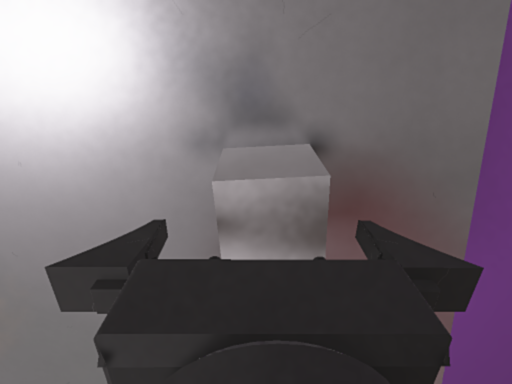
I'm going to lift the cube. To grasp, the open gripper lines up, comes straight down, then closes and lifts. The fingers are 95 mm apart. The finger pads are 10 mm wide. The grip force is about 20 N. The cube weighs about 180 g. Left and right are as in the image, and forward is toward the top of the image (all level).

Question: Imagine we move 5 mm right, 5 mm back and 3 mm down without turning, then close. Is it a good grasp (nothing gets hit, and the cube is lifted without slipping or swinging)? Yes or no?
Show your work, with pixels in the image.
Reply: Open fingertips: (179, 232) and (362, 233)
Their height above the table: 63 mm
Way in: clear.
Between the pads: nothing. They close 5 mm short of it.
Answer: No

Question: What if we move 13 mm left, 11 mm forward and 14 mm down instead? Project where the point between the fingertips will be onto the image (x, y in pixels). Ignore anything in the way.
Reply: (237, 196)

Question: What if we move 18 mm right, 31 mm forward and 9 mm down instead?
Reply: (298, 164)

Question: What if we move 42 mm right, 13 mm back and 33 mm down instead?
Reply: (326, 217)

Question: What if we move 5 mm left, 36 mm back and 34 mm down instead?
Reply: (252, 247)

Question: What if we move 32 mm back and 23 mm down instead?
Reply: (260, 252)

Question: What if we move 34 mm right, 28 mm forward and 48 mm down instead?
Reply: (316, 147)

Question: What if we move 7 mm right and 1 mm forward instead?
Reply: (277, 225)
